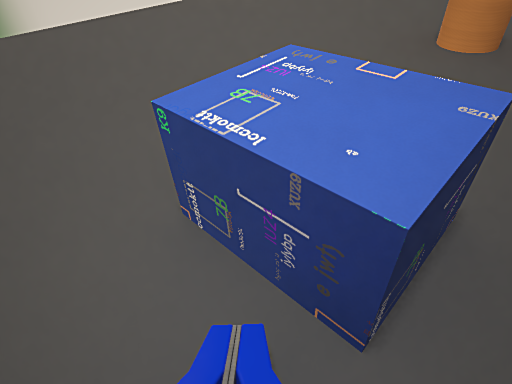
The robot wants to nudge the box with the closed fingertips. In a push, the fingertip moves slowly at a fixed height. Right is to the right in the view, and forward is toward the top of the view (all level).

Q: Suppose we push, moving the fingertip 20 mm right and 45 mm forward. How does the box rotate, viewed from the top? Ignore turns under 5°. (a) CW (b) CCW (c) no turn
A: c

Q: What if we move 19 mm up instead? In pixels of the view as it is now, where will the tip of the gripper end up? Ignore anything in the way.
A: (233, 332)

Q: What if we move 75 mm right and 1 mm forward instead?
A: (491, 351)
